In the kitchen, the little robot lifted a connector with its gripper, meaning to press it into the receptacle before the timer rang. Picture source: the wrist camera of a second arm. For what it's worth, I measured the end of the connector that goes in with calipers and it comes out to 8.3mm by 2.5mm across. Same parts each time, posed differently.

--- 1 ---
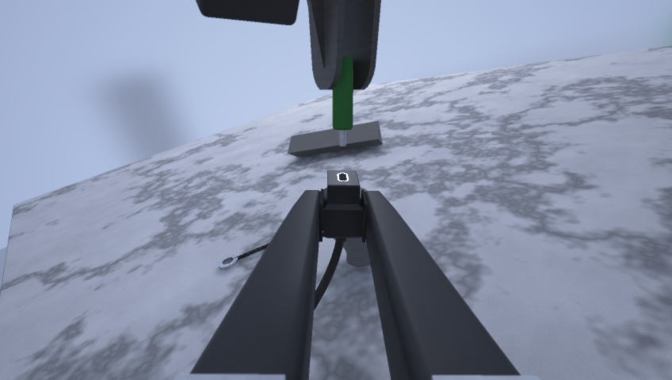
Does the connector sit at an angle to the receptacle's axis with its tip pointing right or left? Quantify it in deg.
1 deg right
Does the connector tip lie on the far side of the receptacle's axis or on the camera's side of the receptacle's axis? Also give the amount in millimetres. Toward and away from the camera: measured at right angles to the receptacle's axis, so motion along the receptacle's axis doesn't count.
5 mm to the far side
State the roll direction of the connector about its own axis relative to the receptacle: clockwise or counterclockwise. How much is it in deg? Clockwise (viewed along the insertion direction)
5 deg clockwise
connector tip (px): x=342, y=145
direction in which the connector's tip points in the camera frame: [0.00, 0.95, 0.30]

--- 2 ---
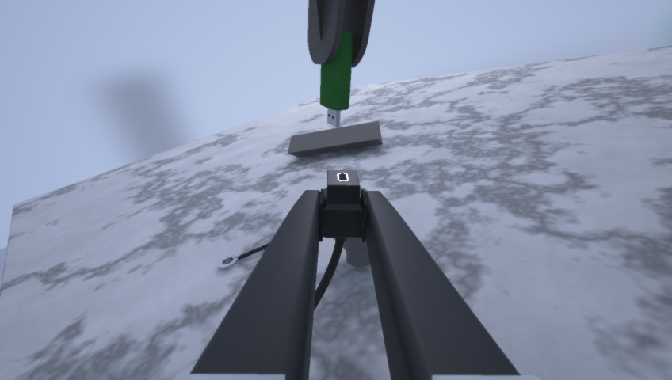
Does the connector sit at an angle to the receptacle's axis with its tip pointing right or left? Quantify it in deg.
2 deg left
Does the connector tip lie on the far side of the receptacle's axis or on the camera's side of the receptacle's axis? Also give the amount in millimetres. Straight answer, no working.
3 mm to the far side
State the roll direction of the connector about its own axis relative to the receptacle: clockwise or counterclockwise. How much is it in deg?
26 deg counterclockwise
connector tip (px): x=333, y=124
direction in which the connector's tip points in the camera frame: [-0.05, 0.91, 0.42]

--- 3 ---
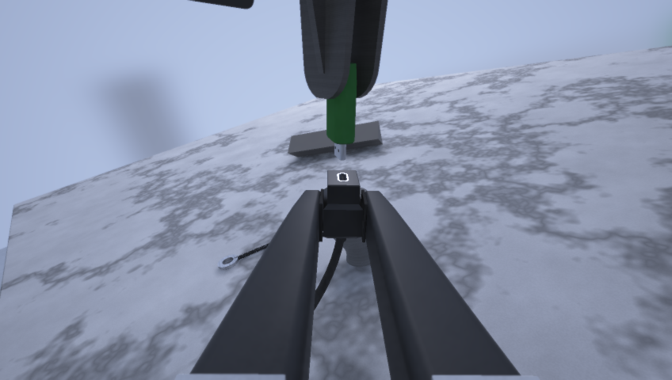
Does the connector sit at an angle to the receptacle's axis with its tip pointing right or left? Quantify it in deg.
0 deg
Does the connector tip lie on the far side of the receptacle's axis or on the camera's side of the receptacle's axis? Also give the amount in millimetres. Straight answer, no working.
8 mm to the camera's side
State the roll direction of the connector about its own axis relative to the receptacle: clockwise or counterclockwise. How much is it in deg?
17 deg counterclockwise
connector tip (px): x=339, y=157
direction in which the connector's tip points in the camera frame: [-0.01, 0.91, 0.41]
